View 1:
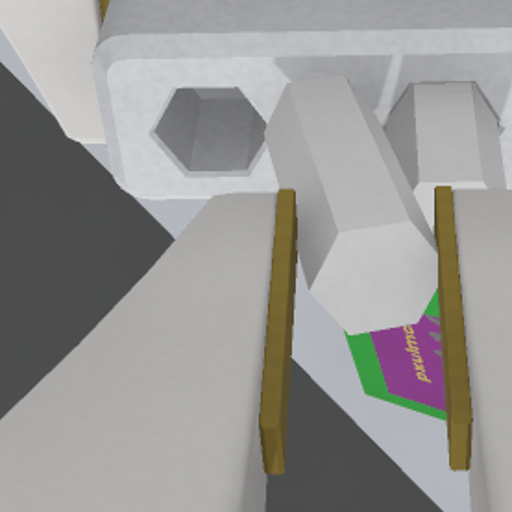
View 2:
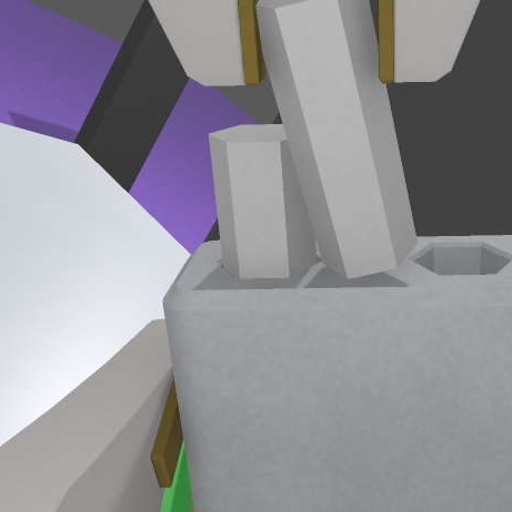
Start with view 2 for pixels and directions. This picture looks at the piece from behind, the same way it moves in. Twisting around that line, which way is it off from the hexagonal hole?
Counterclockwise.

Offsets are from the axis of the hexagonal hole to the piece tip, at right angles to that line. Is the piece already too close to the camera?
Yes

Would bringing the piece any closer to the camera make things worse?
Yes

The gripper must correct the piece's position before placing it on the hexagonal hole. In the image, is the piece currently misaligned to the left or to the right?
To the left

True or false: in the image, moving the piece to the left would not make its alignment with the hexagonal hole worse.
False

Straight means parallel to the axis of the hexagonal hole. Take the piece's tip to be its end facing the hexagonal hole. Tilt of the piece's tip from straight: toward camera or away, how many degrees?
Away, 10°

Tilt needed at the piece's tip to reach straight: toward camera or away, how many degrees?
Toward, 10°

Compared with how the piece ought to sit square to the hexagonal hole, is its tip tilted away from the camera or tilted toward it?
Away from the camera

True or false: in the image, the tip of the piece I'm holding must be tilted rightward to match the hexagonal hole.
False
